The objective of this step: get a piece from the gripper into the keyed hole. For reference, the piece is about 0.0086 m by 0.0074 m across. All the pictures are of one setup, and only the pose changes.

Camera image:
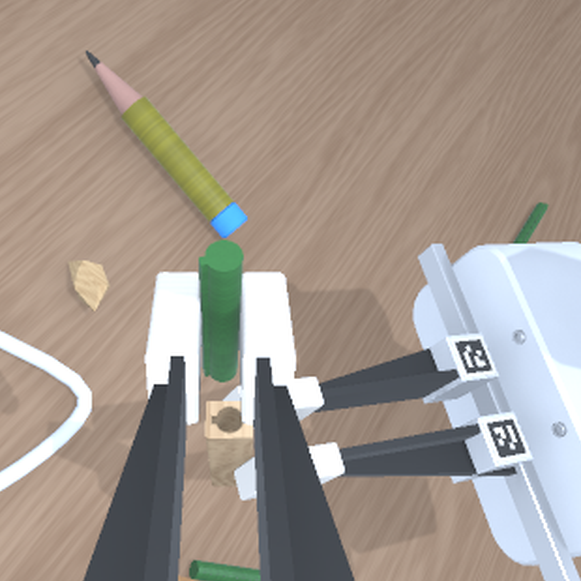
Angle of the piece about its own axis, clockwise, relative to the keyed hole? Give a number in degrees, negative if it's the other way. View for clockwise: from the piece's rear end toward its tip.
-17
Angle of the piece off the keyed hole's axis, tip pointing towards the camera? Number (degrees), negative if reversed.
+3
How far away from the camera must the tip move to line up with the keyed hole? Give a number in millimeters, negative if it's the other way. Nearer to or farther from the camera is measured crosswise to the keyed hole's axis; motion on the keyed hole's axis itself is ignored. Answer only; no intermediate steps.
-4
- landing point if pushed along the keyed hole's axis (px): (224, 406)

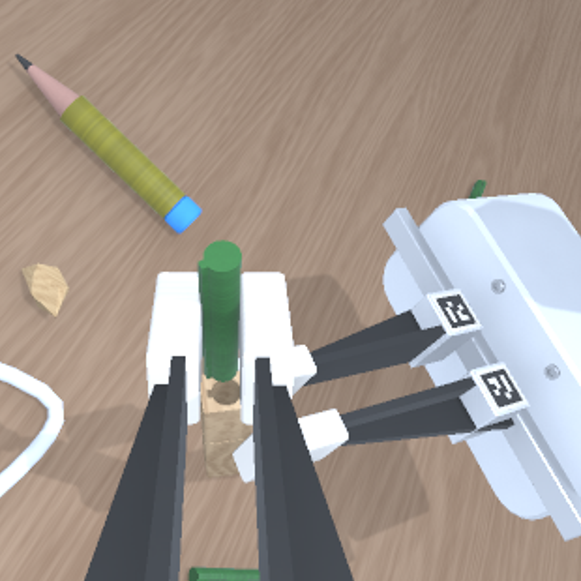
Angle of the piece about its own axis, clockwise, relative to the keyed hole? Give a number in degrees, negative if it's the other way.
-19
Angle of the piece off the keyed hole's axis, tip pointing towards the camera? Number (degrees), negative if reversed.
0
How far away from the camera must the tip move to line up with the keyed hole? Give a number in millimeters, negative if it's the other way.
-1
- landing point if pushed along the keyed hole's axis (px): (222, 386)

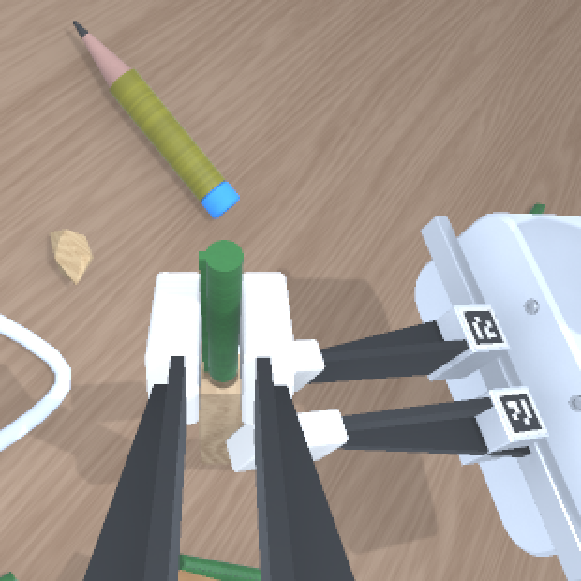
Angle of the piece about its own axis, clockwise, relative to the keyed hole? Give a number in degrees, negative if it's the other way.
0
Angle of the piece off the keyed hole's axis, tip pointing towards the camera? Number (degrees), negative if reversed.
0
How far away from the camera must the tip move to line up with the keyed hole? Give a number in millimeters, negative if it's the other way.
0
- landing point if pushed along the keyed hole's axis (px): (222, 373)

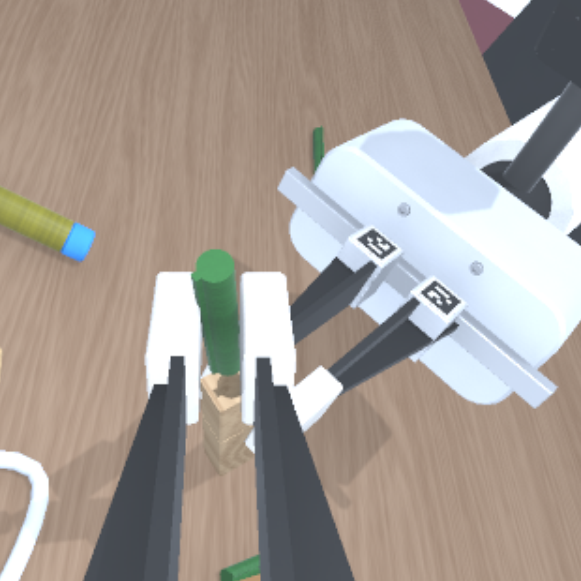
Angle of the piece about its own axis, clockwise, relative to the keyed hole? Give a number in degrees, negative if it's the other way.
-1
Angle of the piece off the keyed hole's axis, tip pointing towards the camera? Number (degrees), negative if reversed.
-5
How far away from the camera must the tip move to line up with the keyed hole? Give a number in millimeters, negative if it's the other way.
-1
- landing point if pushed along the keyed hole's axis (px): (227, 381)

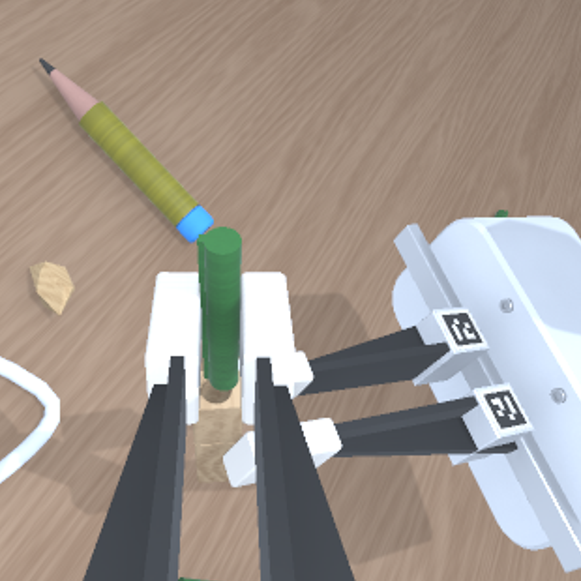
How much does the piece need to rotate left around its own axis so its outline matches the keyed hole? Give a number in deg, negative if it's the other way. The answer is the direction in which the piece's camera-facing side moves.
-14
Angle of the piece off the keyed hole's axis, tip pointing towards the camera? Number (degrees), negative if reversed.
+5
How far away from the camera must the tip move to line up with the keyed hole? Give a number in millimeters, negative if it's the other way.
+1
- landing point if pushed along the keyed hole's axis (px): (223, 393)

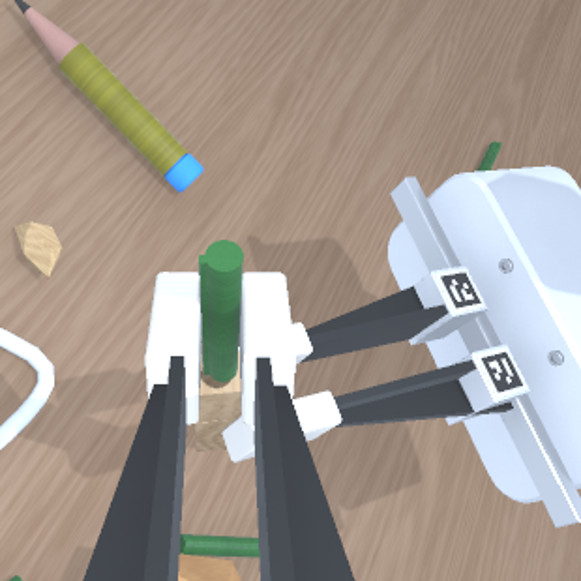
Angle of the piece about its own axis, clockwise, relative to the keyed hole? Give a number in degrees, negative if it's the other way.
-5
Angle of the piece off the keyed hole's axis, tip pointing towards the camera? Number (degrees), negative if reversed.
+5
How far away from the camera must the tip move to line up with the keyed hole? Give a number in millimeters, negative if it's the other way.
0
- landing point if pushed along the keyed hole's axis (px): (222, 372)

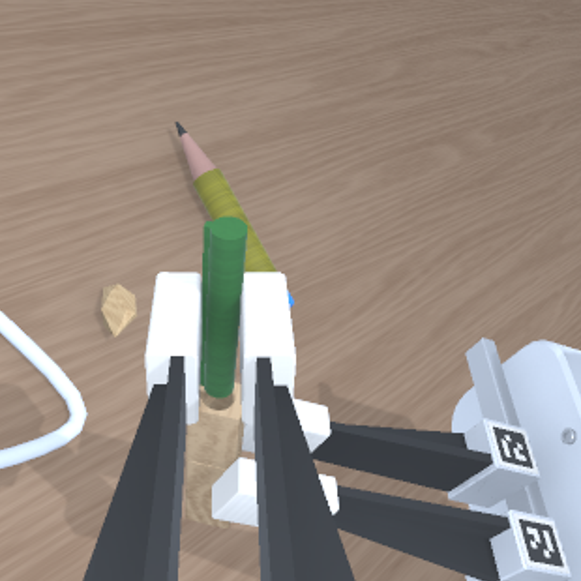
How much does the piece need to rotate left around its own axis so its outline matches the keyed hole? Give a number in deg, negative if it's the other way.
0
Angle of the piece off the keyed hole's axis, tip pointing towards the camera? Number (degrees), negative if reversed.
0
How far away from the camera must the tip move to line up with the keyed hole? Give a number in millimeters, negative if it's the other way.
0
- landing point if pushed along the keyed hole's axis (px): (218, 396)

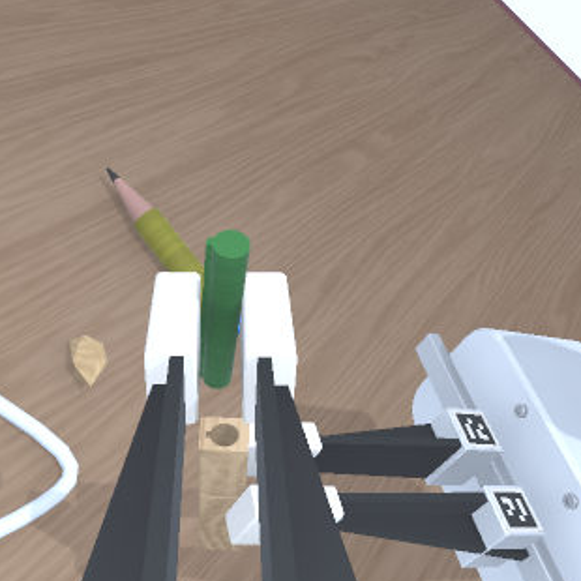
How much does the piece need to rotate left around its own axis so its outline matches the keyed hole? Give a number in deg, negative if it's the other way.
-4
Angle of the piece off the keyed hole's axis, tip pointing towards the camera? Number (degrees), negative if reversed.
-10
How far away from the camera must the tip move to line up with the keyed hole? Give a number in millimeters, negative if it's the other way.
0
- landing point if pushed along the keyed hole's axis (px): (215, 433)
